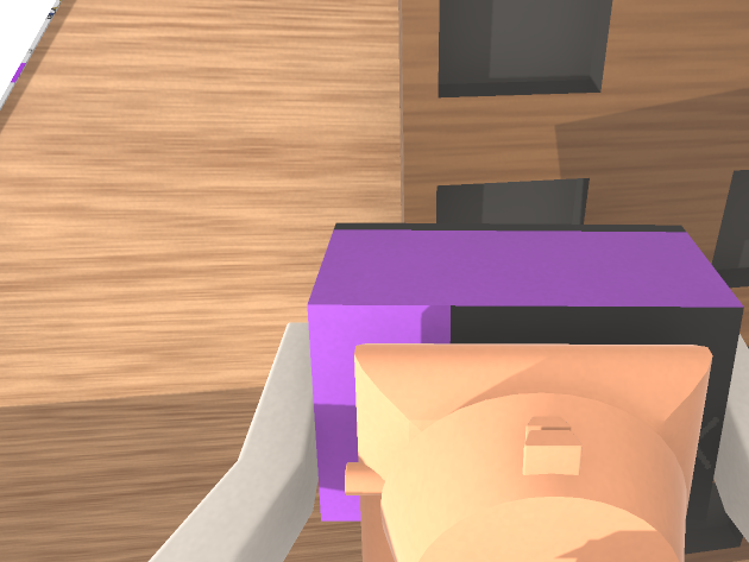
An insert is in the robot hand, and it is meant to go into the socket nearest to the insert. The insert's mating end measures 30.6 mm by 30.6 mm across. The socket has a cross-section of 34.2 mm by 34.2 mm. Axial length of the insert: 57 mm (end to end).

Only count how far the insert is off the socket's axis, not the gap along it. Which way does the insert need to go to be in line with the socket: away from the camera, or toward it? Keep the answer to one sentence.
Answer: It needs to go away from the camera.
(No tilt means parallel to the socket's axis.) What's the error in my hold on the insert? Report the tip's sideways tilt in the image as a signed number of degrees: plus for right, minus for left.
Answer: 5°
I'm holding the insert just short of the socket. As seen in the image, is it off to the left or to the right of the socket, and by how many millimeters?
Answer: To the left, 5 mm
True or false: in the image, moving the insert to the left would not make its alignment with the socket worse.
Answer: False
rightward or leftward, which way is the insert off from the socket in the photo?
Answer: leftward
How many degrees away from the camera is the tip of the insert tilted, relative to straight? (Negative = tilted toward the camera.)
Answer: 9°
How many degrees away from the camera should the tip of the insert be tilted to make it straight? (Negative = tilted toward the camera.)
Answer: -9°
